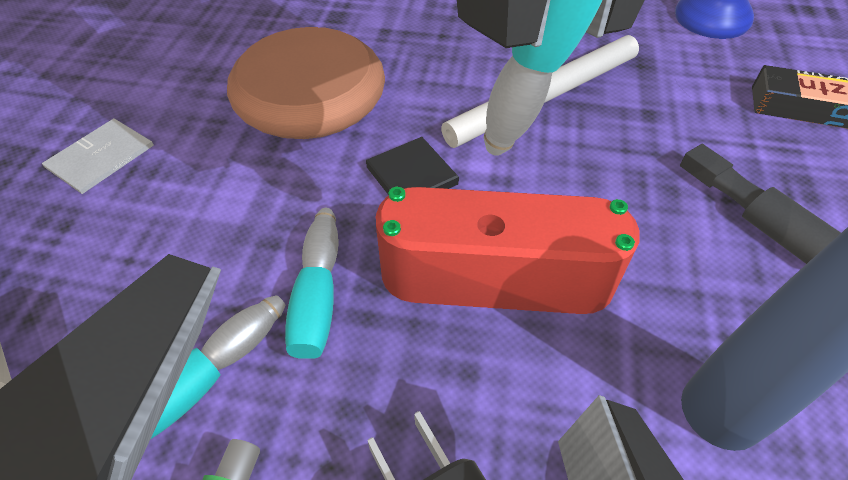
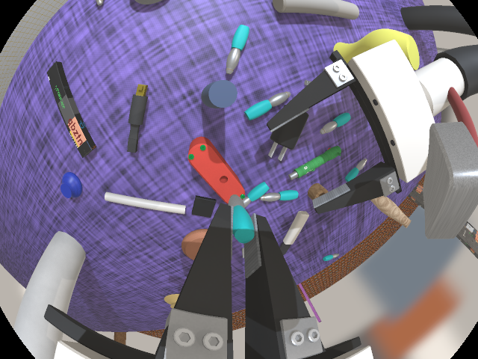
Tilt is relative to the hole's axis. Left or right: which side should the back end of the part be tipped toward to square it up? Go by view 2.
Right
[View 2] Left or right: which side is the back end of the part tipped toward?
Left
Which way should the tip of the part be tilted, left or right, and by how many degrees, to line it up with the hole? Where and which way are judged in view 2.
Left, 2.3 degrees
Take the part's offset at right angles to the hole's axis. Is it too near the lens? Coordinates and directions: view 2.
No
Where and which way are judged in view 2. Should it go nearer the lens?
Yes
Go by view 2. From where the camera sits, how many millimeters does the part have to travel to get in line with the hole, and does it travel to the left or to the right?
3.4 mm, to the left
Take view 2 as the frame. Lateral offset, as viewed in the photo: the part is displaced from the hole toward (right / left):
Right
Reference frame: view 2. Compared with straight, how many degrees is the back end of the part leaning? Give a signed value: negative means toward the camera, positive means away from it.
-12.5°
